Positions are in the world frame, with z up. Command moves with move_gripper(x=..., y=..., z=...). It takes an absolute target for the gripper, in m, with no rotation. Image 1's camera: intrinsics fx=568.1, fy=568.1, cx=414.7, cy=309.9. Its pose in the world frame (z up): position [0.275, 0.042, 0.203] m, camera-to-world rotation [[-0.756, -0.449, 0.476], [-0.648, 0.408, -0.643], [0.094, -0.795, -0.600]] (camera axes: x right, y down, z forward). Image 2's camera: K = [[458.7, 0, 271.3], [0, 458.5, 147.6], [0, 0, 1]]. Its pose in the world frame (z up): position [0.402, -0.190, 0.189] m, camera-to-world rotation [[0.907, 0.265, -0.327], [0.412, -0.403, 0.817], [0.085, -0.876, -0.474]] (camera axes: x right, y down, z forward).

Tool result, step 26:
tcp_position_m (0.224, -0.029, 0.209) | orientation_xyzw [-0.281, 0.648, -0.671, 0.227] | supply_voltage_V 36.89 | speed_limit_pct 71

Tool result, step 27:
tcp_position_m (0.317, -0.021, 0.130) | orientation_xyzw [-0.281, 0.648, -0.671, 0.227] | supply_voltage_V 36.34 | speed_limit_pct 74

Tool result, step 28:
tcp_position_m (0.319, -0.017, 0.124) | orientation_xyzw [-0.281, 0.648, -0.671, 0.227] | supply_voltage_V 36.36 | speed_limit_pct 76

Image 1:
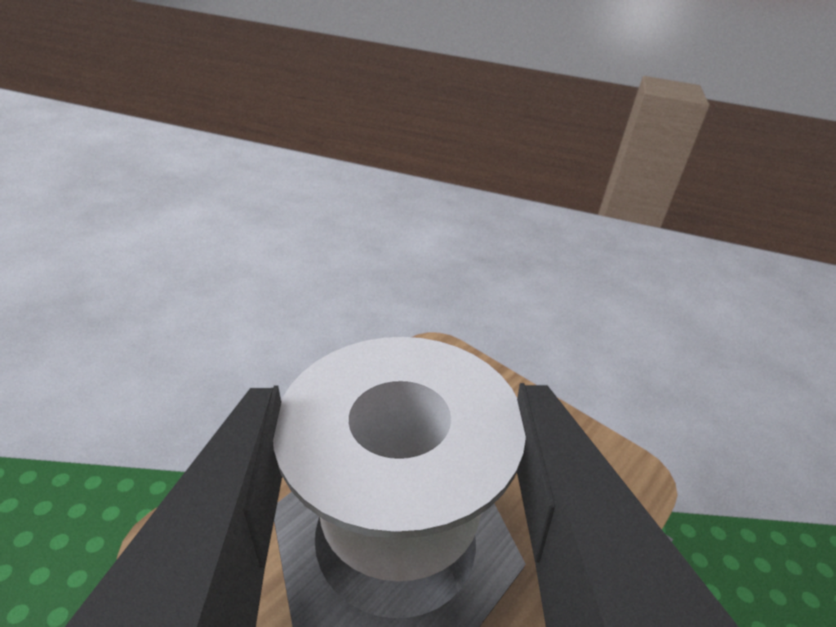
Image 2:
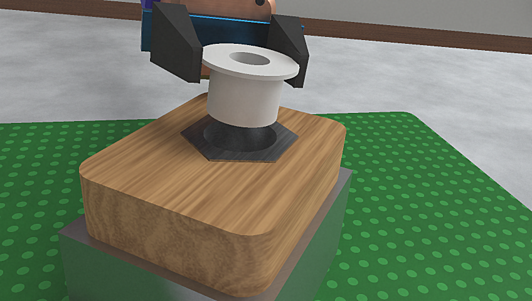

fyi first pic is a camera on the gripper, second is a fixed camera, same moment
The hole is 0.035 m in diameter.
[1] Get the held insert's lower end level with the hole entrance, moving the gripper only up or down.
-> move_gripper(x=0.319, y=-0.017, z=0.112)
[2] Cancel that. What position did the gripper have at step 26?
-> (0.224, -0.029, 0.209)
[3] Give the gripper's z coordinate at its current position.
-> 0.124 m
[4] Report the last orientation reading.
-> [-0.281, 0.648, -0.671, 0.227]
